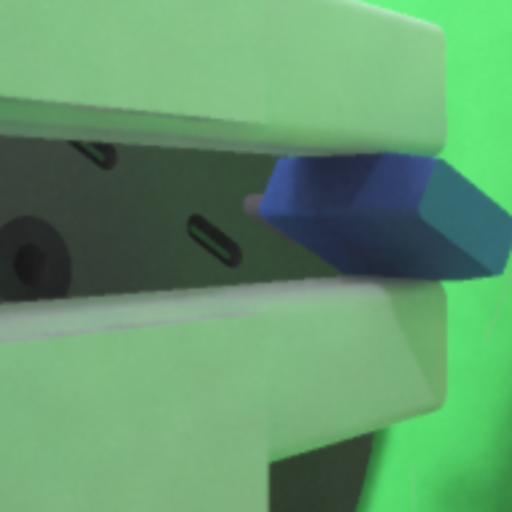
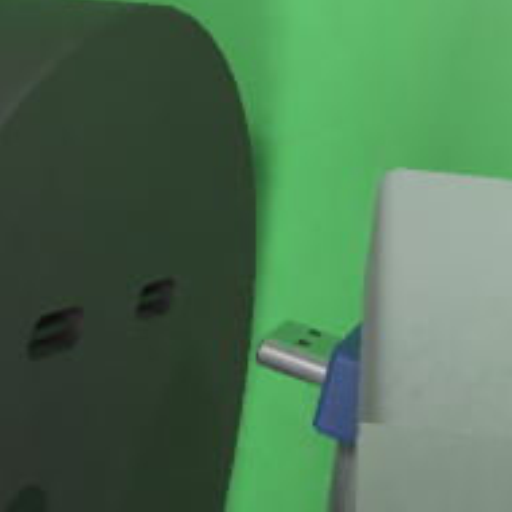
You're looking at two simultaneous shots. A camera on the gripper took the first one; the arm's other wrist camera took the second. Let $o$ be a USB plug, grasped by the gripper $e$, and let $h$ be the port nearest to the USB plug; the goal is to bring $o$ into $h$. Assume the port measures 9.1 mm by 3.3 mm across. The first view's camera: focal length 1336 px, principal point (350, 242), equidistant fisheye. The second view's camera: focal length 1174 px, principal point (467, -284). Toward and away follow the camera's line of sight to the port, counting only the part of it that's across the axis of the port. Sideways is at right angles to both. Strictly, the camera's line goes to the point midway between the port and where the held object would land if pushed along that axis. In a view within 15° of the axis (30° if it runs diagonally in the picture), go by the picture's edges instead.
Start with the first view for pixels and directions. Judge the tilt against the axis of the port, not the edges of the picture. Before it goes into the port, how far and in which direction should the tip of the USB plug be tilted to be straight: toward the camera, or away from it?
7° toward the camera
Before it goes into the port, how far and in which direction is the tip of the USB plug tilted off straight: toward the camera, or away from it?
7° away from the camera
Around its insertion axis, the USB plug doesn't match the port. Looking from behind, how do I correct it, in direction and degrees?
Clockwise by 5°
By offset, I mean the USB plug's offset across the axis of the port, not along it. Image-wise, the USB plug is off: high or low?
High
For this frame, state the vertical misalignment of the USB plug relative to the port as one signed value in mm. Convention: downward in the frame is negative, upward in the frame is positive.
+1 mm
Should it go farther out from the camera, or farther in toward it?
Farther out from the camera, 3 mm.
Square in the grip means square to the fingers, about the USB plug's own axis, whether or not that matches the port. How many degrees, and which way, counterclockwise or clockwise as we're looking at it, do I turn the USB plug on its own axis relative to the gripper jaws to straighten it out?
28 degrees counterclockwise
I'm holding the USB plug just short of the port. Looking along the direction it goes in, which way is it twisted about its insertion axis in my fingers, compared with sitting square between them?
Clockwise
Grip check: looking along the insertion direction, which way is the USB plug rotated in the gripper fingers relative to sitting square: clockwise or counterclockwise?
Clockwise
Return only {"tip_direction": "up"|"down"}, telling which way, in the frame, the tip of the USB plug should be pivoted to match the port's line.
{"tip_direction": "down"}
